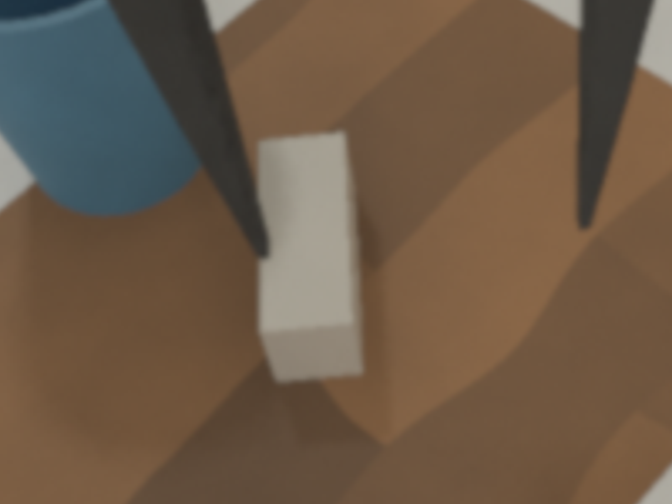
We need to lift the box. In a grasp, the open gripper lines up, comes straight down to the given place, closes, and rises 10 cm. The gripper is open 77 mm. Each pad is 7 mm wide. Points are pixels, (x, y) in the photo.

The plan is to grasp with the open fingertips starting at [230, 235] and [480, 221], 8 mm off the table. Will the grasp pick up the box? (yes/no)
yes
